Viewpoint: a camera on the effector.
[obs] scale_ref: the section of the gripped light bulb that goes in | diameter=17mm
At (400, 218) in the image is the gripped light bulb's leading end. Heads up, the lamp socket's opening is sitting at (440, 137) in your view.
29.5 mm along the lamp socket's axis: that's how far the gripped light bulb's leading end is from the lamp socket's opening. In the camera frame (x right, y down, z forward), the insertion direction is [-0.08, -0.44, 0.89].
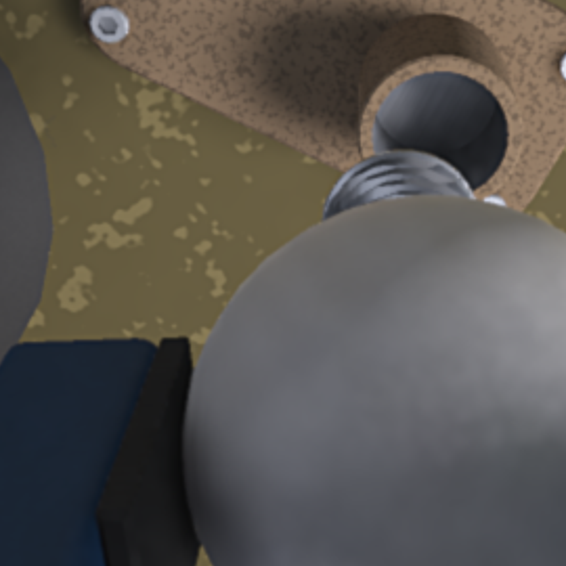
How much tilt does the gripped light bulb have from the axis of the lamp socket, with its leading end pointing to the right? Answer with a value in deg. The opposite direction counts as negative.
-2.4
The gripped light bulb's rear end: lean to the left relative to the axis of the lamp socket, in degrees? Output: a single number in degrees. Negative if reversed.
-2.4
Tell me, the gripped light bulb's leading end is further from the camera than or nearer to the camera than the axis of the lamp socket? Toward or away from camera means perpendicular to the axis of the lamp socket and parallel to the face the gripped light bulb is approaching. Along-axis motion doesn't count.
nearer
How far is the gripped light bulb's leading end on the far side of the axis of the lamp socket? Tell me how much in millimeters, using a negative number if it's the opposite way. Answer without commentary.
-2.5
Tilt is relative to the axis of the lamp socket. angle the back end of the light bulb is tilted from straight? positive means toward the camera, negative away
-1.7°
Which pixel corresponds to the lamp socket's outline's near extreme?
(435, 71)
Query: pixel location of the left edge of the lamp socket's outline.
(372, 143)
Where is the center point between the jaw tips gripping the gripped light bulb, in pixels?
(432, 411)
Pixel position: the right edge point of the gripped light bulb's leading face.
(472, 210)
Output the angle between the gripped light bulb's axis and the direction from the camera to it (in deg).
26.4
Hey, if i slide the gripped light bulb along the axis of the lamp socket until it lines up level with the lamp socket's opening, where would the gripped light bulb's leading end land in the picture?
(396, 123)
